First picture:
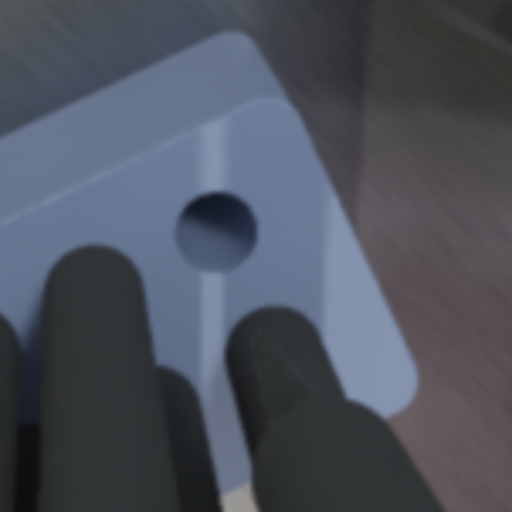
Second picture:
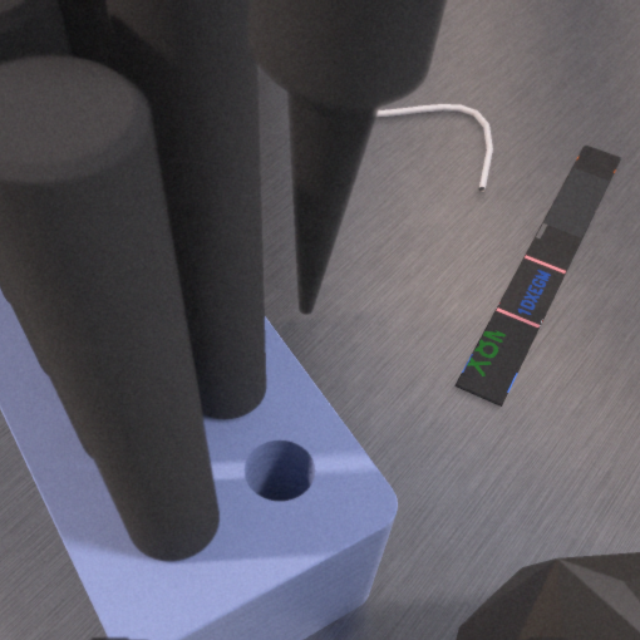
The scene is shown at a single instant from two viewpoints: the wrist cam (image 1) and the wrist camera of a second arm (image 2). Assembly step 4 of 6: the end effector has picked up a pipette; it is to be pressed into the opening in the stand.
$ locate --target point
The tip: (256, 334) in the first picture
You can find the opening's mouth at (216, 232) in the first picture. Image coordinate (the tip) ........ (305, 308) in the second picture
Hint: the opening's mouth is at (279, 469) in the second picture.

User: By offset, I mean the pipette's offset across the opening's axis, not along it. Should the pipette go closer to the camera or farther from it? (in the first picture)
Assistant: Farther
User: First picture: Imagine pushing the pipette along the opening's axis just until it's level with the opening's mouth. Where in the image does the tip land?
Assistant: (215, 210)
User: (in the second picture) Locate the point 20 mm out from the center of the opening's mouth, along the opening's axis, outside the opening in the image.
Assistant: (279, 409)
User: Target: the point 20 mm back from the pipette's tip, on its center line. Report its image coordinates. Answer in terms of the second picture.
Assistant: (321, 188)
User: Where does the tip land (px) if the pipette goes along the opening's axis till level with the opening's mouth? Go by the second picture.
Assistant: (298, 468)
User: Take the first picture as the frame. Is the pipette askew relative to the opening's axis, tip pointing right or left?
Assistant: Left
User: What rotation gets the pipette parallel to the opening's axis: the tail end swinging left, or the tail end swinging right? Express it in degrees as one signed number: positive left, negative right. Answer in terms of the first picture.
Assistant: 4
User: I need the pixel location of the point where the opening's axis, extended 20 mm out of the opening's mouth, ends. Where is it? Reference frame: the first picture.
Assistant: (233, 285)
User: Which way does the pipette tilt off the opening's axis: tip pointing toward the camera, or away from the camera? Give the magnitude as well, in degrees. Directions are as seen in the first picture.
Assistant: 2° away
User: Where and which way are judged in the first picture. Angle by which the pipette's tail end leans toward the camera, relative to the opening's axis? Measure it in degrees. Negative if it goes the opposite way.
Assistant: 2
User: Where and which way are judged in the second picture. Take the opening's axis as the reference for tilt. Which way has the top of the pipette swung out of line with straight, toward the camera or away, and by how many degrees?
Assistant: Toward the camera, 3°
